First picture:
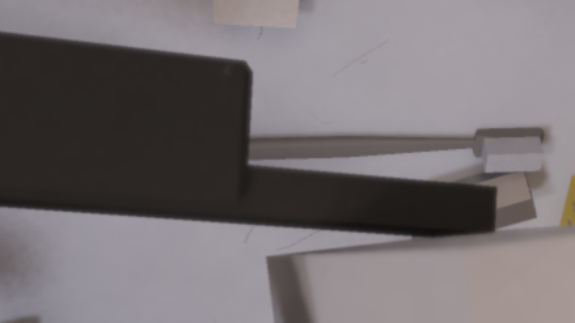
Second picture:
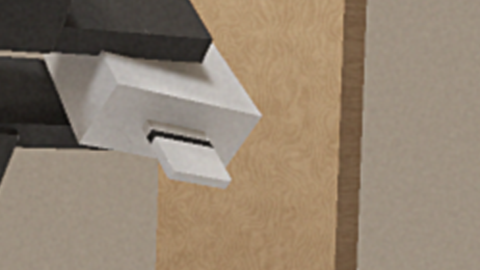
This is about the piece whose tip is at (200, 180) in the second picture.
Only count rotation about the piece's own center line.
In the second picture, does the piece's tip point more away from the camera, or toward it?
toward
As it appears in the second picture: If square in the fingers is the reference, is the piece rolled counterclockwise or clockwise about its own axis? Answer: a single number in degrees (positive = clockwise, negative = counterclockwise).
10.2
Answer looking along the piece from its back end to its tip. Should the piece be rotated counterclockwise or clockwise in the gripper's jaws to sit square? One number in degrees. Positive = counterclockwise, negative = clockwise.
-10.2
